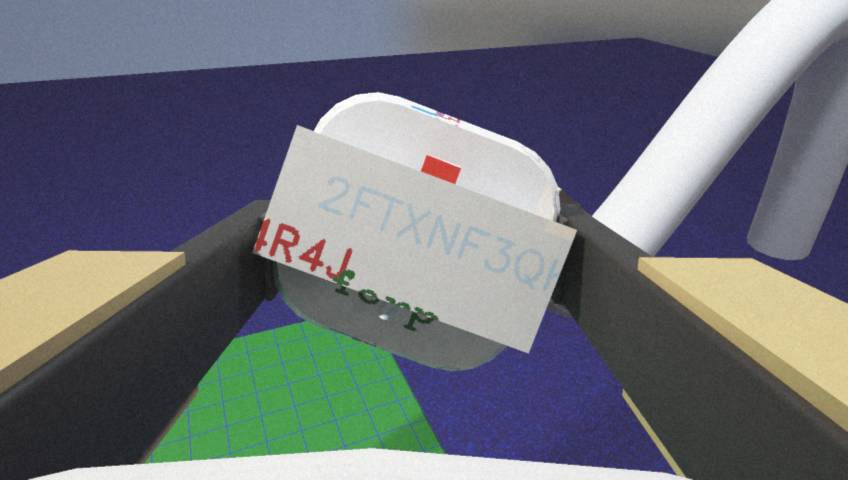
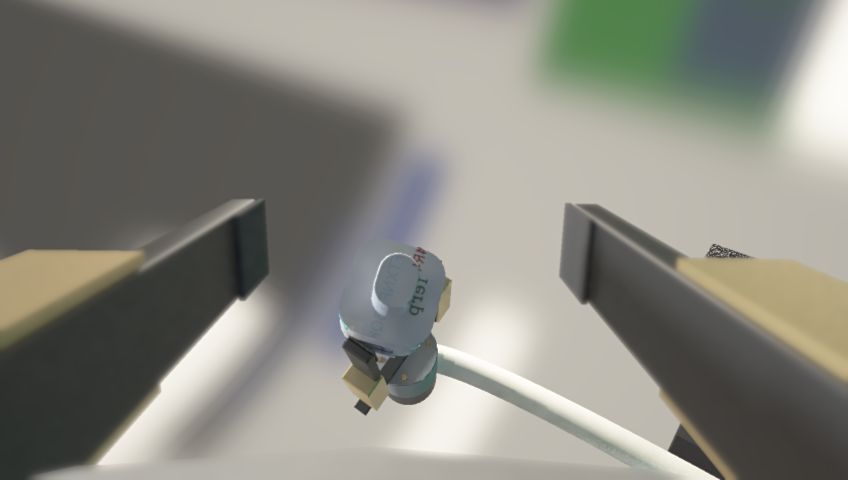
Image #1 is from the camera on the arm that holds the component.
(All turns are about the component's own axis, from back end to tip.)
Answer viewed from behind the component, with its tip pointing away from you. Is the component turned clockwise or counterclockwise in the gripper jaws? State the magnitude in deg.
20° clockwise
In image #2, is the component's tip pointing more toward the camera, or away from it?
Toward
